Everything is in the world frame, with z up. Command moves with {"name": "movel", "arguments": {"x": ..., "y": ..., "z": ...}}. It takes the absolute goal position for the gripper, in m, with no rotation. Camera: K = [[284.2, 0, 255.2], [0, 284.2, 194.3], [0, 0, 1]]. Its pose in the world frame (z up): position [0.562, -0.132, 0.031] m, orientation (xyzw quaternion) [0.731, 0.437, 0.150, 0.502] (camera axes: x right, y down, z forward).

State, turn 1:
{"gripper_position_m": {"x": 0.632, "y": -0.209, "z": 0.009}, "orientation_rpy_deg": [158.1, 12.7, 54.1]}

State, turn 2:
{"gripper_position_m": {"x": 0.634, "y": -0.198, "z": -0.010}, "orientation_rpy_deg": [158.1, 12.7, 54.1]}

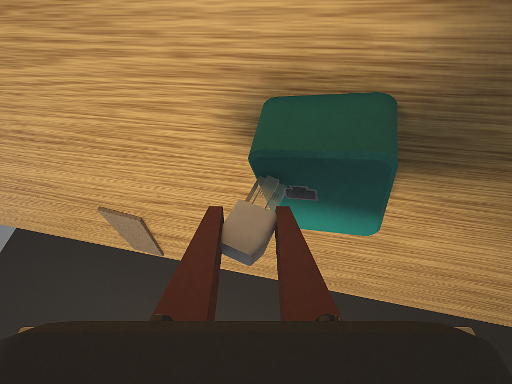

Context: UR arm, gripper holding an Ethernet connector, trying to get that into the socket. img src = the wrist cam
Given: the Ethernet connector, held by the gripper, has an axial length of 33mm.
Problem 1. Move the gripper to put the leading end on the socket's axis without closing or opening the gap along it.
{"name": "movel", "arguments": {"x": 0.647, "y": -0.193, "z": -0.010}}
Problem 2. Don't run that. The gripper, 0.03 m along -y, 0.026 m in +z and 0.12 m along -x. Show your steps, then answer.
Now at {"x": 0.634, "y": -0.198, "z": -0.010}
Move by {"x": -0.120, "y": -0.030, "z": 0.026}
x: 0.634 - 0.120 = 0.514
y: -0.198 - 0.030 = -0.228
z: -0.010 + 0.026 = 0.016
So: {"name": "movel", "arguments": {"x": 0.514, "y": -0.228, "z": 0.016}}
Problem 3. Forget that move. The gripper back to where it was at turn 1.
{"name": "movel", "arguments": {"x": 0.632, "y": -0.209, "z": 0.009}}
